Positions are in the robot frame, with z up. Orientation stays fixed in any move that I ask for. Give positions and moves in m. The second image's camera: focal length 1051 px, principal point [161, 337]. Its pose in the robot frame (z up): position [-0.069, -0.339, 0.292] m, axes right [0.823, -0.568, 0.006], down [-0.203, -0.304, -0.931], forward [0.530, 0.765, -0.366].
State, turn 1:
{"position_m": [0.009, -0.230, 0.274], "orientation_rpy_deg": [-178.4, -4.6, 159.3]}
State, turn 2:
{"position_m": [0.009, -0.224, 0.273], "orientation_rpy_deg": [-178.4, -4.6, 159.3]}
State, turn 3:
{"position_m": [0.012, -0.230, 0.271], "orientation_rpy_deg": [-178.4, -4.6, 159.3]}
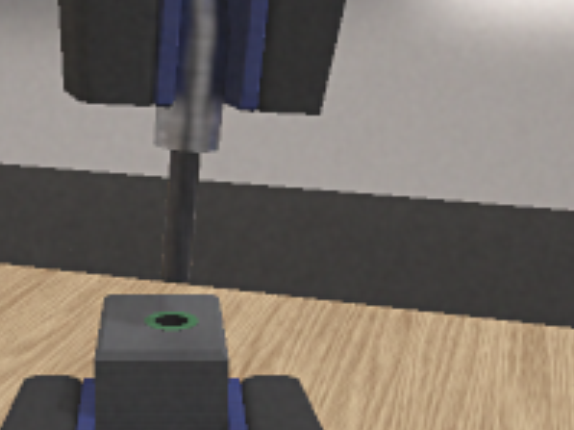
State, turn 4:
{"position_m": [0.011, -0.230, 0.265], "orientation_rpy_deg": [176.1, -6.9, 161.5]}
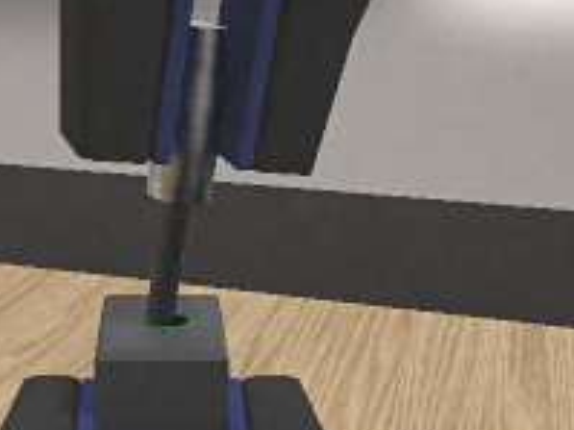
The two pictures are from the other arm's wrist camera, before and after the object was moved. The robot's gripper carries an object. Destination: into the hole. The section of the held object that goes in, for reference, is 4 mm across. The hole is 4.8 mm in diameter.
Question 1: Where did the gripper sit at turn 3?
[0.012, -0.230, 0.271]

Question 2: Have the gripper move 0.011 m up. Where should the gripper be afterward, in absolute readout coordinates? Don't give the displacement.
[0.011, -0.230, 0.276]
